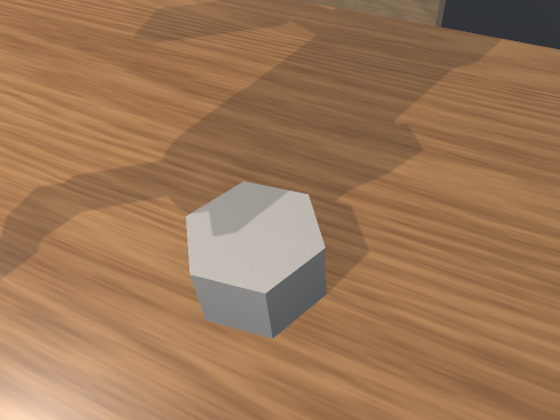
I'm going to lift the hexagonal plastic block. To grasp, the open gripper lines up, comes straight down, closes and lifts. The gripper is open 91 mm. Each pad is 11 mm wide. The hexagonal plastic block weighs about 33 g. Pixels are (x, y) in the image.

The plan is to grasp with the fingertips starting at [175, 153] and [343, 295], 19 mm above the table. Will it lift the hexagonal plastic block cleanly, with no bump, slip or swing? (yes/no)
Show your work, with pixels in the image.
Way in: clear.
The fingers overlap it by 7 mm from their tips.
Width at the pads: 40 mm
Once gripped, the pads press on it head-on.
Weight: about 33 g
Center of mass: [257, 256], 7 mm horizontally from the middle of where it's gripped
The pads can hold that.
Answer: yes
